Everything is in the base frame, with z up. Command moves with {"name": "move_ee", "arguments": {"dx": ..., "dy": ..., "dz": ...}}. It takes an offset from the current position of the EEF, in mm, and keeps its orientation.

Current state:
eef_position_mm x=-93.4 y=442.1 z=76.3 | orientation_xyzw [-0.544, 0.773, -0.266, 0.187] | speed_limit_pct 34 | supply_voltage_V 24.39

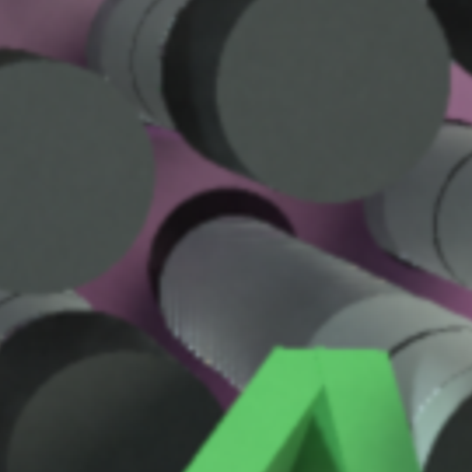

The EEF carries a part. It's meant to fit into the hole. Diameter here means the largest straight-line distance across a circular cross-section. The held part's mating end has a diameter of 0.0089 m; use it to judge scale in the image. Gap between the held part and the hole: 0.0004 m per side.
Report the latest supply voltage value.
24.39 V
